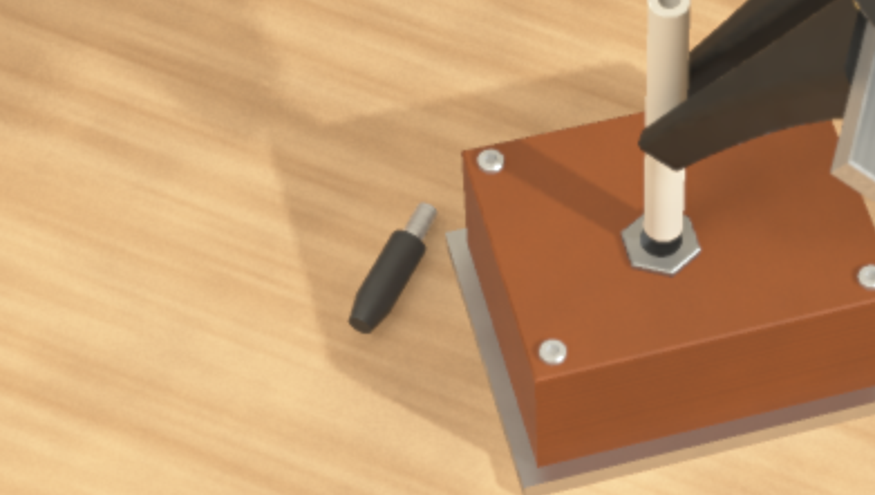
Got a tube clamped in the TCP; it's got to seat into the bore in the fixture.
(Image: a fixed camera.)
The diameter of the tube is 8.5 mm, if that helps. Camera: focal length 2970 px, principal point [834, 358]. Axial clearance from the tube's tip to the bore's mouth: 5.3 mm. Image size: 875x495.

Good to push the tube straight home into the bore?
Yes. It's lined up and straight, so guide it straight in.
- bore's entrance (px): [661, 239]
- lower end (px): [663, 225]
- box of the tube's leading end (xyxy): [644, 209, 682, 240]
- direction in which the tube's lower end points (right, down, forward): [-0.06, 0.54, 0.84]
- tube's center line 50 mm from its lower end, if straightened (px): [667, 85]
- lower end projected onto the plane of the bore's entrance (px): [662, 238]
